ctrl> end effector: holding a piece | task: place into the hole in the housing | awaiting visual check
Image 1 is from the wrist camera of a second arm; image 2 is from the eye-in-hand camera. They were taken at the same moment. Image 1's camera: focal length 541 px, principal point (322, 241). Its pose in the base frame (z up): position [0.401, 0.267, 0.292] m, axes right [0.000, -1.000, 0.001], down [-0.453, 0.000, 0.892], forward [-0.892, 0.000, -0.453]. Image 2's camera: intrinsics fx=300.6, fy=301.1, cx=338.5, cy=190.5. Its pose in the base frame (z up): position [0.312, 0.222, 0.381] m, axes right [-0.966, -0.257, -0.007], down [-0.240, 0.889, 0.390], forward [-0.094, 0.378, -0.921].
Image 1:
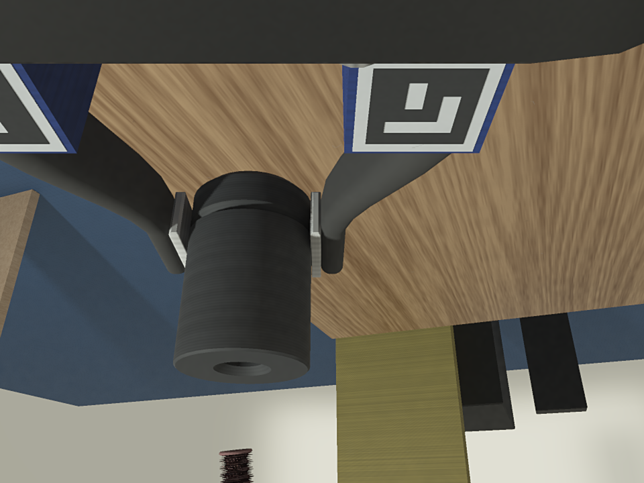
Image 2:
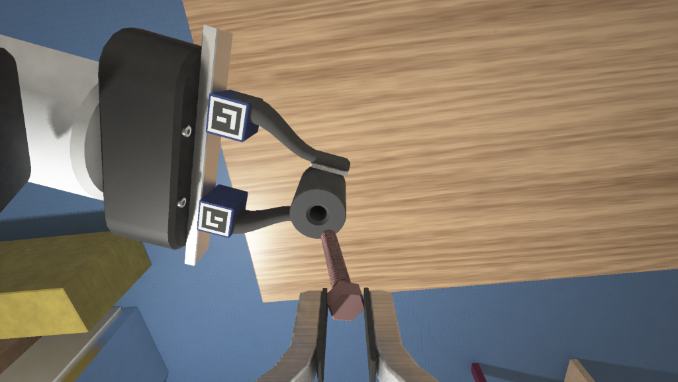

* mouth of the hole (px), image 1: (242, 369)
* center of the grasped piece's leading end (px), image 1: (235, 450)
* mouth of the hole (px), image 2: (317, 214)
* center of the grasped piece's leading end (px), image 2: (328, 235)
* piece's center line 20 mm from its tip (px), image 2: (336, 265)
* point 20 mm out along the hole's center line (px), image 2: (313, 240)
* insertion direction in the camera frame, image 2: [0.01, -0.39, 0.92]
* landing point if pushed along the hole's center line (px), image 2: (329, 219)
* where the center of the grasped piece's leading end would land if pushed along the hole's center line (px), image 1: (240, 376)
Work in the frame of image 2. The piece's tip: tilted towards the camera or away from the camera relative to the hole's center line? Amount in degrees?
4 degrees away
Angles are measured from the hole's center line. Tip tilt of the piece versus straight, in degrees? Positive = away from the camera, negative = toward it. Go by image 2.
+4°
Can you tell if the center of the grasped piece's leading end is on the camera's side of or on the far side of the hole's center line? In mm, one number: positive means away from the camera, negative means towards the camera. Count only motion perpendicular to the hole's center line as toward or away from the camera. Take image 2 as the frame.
+1.7
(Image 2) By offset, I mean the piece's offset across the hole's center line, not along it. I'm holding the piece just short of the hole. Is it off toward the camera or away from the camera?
It's off away from the camera.
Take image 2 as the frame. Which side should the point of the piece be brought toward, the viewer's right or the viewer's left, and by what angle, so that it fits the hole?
The viewer's right, 9°
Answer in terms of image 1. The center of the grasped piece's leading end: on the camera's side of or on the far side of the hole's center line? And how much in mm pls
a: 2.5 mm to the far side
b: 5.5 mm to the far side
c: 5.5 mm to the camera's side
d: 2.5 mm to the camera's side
b
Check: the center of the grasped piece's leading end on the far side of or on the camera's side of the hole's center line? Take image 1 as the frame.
far side
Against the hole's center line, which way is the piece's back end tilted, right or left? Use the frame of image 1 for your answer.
right
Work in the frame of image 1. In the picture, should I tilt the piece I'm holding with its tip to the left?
No
